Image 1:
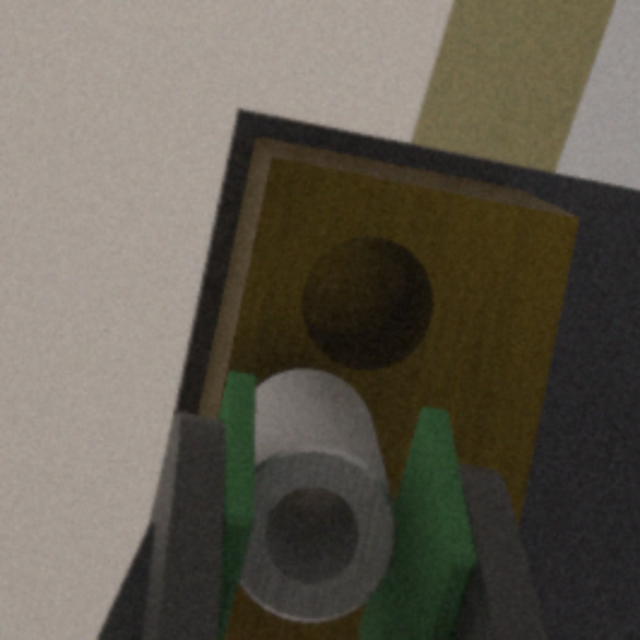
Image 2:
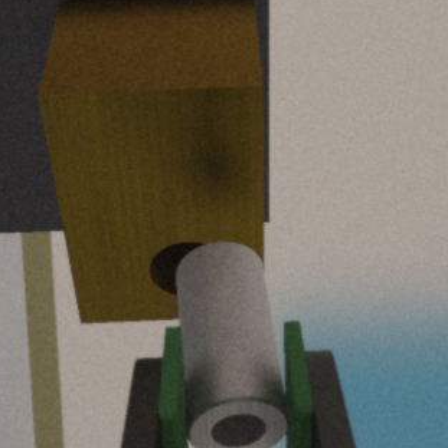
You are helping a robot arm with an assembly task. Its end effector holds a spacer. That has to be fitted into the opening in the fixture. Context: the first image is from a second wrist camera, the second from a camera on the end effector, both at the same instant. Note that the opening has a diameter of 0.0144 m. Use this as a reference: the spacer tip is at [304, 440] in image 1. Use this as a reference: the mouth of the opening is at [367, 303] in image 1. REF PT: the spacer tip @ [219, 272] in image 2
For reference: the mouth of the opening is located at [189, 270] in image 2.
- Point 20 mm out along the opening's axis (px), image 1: [396, 343]
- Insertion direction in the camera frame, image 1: [-0.10, 0.04, 0.99]
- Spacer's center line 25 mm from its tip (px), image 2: [236, 409]
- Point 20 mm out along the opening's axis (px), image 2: [188, 363]
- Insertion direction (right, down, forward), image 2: [-0.04, -0.57, 0.82]
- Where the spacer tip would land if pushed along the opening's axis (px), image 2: [218, 219]
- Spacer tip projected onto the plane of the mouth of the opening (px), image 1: [293, 408]
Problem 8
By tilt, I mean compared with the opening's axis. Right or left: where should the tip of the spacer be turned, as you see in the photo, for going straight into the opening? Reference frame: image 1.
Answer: left
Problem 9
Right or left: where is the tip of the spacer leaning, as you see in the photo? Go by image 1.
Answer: right
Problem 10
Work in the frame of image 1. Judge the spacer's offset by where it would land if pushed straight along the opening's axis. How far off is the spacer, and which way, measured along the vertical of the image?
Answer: 11 mm toward the bottom
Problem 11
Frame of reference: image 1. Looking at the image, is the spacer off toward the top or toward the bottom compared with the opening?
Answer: It's off toward the bottom of the image.
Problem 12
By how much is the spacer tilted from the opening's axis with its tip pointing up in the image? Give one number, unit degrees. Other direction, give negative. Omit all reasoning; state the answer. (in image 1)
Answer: -1
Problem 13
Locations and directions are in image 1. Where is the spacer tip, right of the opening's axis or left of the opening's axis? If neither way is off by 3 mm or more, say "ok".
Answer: Left
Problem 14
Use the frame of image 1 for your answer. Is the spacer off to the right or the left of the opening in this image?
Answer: The left
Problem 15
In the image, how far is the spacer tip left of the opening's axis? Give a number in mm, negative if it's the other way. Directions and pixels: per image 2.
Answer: -5
